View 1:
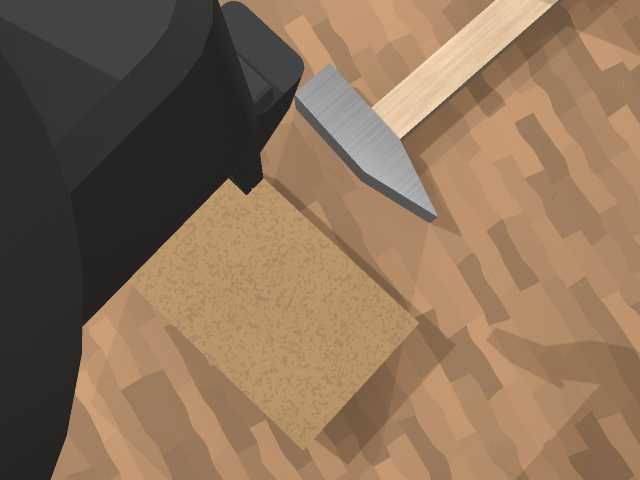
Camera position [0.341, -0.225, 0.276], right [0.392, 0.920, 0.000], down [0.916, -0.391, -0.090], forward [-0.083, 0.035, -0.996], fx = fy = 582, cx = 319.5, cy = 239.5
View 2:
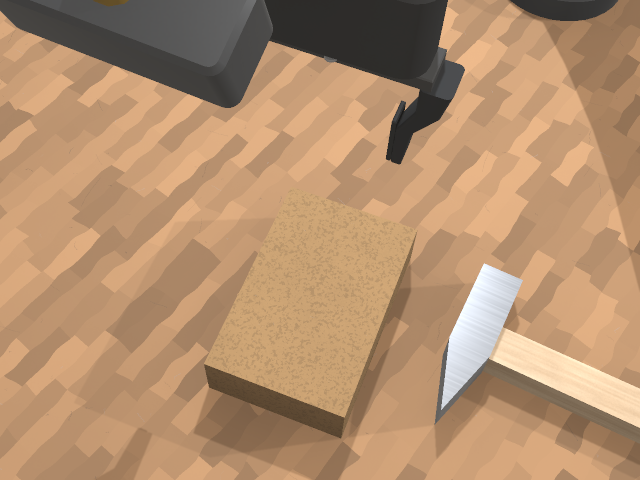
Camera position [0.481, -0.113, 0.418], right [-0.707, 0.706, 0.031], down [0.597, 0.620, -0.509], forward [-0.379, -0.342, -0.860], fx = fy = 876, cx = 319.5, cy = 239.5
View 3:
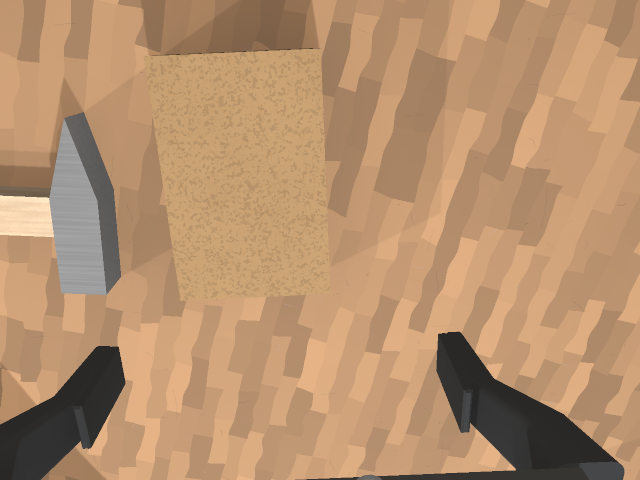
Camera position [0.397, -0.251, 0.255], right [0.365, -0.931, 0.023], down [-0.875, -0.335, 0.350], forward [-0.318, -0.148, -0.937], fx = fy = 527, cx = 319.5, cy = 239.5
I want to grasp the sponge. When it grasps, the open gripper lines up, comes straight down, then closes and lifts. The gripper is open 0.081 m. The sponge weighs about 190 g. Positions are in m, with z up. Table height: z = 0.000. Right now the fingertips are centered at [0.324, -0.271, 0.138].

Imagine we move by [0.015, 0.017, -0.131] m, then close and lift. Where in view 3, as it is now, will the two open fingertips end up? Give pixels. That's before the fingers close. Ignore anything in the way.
[185, 171] and [354, 165]

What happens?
A finger hits the sponge on the way in.

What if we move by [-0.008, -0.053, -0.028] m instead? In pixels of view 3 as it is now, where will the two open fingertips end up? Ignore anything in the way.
[303, 382] and [550, 372]

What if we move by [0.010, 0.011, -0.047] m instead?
[143, 249] and [386, 240]

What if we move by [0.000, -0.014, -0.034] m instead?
[201, 317] and [452, 307]
